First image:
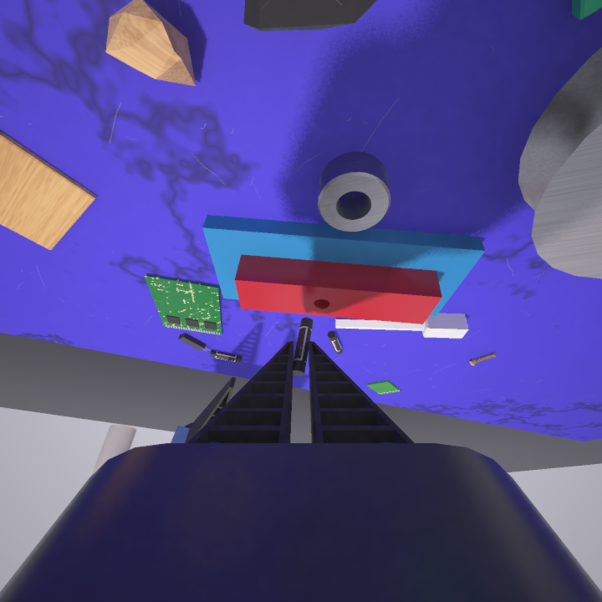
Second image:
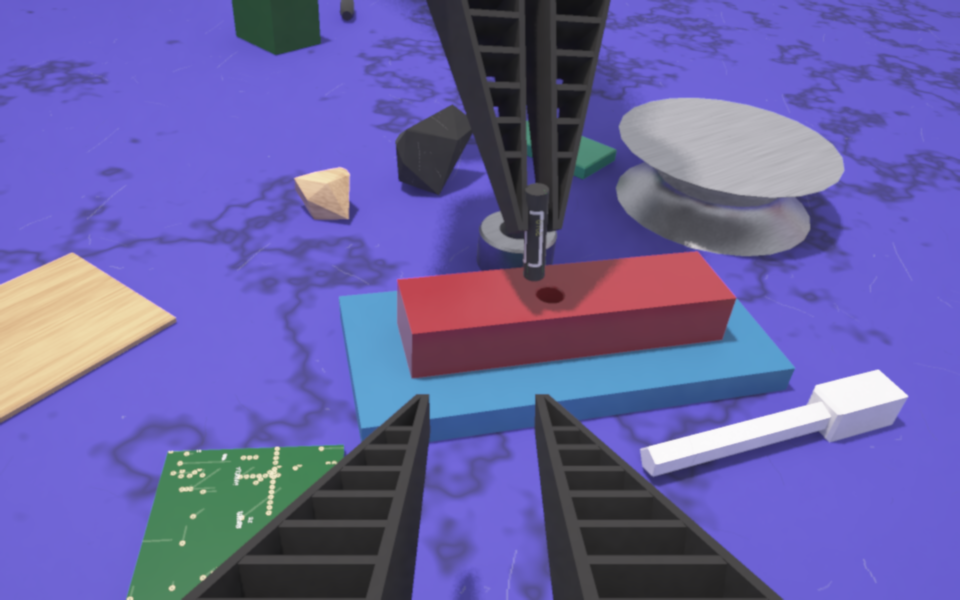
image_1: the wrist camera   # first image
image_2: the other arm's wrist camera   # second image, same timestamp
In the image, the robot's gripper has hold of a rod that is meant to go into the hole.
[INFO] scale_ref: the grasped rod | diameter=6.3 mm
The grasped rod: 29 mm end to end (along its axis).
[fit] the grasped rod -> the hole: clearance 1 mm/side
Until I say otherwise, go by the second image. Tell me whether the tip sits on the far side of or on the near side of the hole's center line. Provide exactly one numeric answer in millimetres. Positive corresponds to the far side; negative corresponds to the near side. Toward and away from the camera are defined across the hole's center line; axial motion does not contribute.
-4.6

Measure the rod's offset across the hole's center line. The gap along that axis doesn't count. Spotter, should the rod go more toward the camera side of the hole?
No

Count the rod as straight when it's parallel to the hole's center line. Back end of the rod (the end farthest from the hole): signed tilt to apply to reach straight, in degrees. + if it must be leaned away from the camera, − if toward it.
2°

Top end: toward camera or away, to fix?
away

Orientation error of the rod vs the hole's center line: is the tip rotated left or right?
right
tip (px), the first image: (307, 320)
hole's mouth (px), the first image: (321, 304)
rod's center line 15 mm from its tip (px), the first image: (302, 346)
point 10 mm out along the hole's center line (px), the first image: (320, 320)
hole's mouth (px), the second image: (550, 294)
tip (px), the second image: (533, 274)
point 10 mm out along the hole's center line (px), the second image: (554, 267)
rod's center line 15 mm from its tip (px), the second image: (535, 231)
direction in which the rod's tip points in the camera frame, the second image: [0.01, 0.78, 0.63]
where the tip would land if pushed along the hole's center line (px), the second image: (530, 300)
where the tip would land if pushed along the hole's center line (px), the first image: (308, 305)
